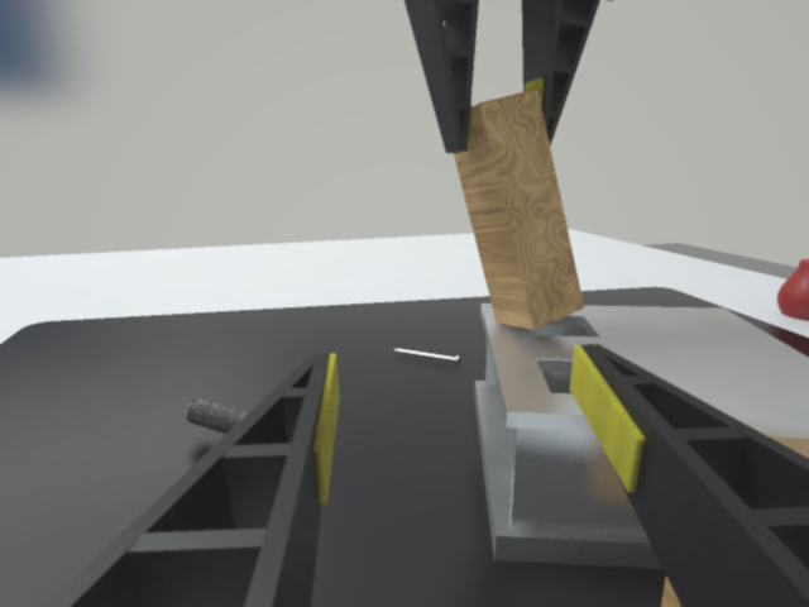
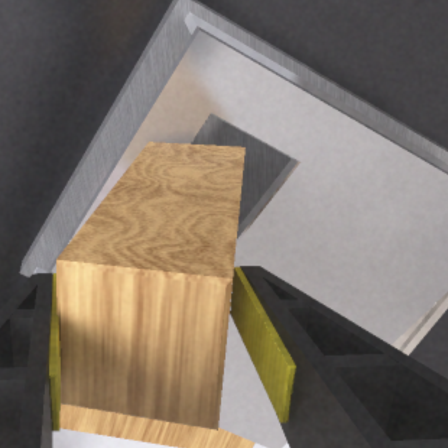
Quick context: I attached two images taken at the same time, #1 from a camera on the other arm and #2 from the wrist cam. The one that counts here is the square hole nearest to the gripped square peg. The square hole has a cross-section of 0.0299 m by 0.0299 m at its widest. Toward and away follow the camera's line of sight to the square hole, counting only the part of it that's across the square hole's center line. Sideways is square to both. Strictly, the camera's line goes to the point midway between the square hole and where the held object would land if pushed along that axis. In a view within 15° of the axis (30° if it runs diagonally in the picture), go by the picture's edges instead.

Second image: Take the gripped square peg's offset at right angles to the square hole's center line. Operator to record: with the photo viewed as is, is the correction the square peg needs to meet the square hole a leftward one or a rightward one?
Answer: Rightward
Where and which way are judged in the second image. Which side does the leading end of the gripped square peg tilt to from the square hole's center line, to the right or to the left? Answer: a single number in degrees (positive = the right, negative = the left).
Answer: +9
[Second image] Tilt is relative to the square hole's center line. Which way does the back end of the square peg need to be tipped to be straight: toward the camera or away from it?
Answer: The back end needs to be tipped away from the camera.
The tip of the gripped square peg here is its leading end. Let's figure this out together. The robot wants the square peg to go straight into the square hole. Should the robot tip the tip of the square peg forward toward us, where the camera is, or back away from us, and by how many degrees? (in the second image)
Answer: Forward toward us, 14 degrees.
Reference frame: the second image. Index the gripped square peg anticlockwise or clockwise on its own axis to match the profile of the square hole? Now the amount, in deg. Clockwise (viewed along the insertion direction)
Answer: 29° clockwise
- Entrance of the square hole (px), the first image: (556, 324)
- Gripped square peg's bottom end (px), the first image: (539, 316)
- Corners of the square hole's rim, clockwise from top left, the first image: (517, 314), (583, 315), (600, 336), (526, 334)
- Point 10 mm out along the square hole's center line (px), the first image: (558, 302)
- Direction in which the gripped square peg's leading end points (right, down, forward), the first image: [0.27, 0.94, 0.21]
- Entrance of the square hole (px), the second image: (225, 180)
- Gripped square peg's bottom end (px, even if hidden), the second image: (193, 189)
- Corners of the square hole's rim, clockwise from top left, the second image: (211, 115), (298, 162), (237, 239), (155, 198)
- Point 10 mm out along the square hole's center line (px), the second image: (231, 196)
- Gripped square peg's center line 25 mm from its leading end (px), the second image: (183, 217)
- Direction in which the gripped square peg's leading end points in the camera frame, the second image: [0.26, -0.34, 0.90]
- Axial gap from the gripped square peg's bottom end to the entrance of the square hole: 5.0 mm
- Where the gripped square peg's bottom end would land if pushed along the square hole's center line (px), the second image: (191, 181)
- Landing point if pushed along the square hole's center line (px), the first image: (538, 327)
